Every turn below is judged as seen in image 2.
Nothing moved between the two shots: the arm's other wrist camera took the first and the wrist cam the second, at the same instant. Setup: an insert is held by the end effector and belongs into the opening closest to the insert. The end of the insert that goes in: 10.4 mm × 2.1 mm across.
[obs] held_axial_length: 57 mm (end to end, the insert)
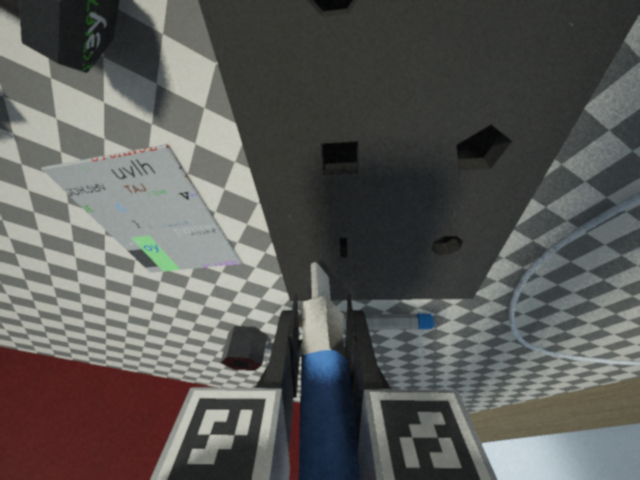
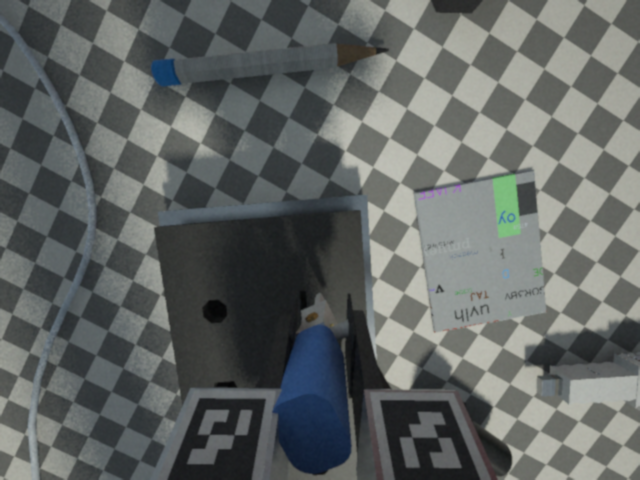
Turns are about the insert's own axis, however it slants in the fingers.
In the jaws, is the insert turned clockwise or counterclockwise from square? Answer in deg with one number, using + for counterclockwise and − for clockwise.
25.9
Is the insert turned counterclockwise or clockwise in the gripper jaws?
counterclockwise
